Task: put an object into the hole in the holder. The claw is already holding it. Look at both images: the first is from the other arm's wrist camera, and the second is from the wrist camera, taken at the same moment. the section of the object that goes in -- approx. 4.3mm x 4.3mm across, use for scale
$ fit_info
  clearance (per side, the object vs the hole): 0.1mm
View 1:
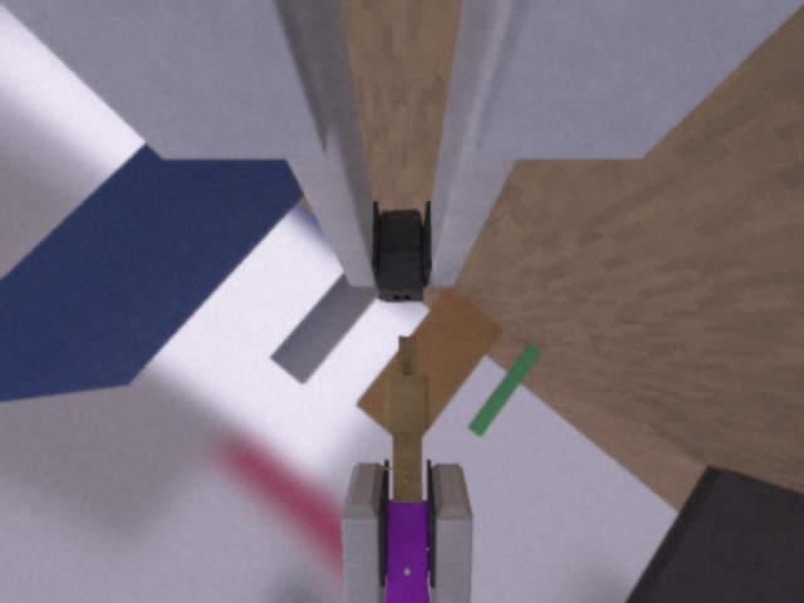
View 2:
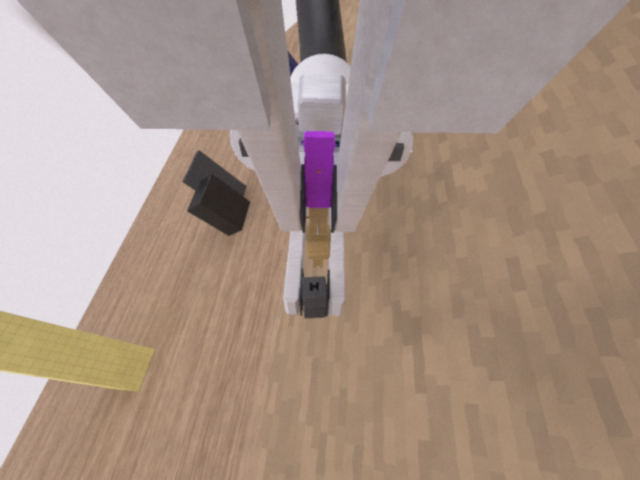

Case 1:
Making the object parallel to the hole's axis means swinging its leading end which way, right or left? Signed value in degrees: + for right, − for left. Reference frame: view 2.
0
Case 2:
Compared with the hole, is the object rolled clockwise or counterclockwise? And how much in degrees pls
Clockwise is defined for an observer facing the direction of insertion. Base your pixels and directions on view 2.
Unclear from this view: probably between 21° clockwise and 9° counterclockwise. I'd look again from closer, or from another side.
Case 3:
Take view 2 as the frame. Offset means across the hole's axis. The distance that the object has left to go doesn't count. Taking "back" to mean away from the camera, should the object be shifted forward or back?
forward
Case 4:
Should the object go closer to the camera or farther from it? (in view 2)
Closer
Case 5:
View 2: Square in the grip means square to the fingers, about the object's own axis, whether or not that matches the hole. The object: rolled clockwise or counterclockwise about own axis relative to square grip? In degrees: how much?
Unclear from this view: probably between 10° clockwise and 20° counterclockwise. A closer look or another angle would help.
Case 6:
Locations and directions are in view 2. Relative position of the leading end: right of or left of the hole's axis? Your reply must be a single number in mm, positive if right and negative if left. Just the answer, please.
1.6
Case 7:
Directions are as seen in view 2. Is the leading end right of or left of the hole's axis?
right
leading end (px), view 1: (407, 336)
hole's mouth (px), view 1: (401, 297)
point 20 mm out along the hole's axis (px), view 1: (401, 372)
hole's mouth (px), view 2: (314, 286)
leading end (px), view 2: (317, 264)
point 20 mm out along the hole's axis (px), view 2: (314, 262)
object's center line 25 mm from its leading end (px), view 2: (318, 227)
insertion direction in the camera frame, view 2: [-0.01, 0.63, 0.78]
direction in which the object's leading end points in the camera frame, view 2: [-0.01, 0.63, 0.78]
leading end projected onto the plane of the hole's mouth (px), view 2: (317, 277)
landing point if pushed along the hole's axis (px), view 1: (407, 292)
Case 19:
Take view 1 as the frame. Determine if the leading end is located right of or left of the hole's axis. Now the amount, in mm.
1.5 mm right
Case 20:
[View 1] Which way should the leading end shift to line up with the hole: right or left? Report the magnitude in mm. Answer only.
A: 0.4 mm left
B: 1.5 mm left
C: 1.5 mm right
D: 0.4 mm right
B
